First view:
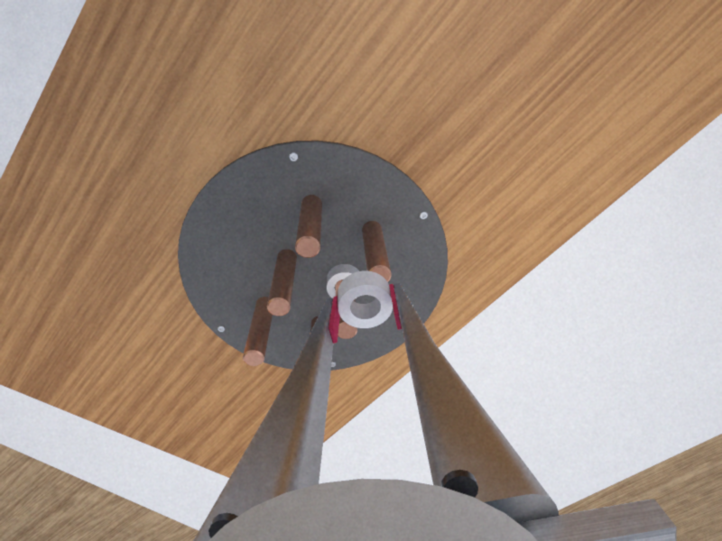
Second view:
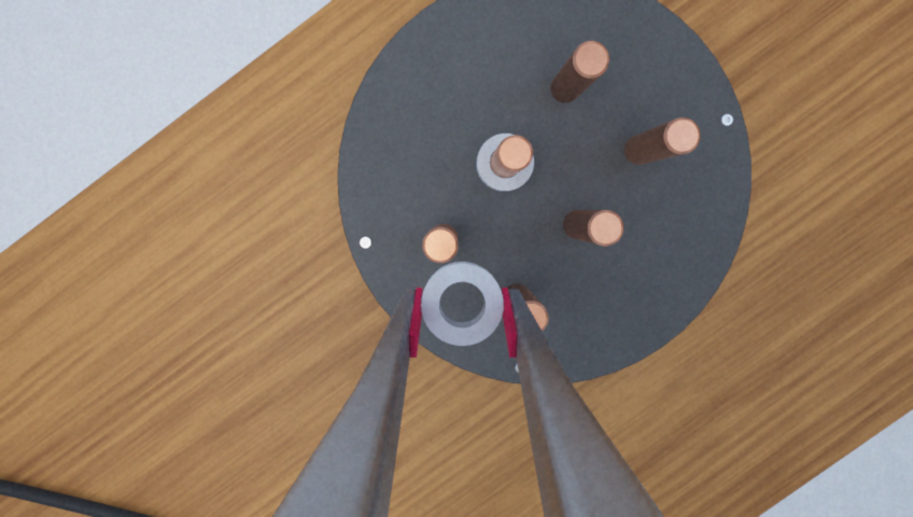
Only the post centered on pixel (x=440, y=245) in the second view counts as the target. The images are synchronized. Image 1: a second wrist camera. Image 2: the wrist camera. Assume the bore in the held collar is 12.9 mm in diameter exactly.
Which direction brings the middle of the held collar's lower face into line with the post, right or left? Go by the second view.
left

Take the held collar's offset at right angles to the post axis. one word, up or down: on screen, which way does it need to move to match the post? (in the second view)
up

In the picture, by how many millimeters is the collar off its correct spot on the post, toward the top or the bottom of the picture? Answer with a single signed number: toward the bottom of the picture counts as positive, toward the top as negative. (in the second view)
+14.4 mm
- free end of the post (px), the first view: (379, 276)
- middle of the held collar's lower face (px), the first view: (363, 292)
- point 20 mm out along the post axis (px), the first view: (383, 298)
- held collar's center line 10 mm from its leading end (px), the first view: (365, 306)
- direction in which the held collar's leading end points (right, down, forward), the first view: [-0.06, -0.55, 0.83]
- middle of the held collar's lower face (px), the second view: (462, 300)
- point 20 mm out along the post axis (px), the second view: (438, 248)
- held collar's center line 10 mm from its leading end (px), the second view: (462, 304)
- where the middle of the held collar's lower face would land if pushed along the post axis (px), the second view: (461, 287)
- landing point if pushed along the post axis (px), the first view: (360, 255)

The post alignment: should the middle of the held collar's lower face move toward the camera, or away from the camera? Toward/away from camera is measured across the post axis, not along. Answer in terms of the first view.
away

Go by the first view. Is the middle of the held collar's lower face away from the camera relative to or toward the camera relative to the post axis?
toward
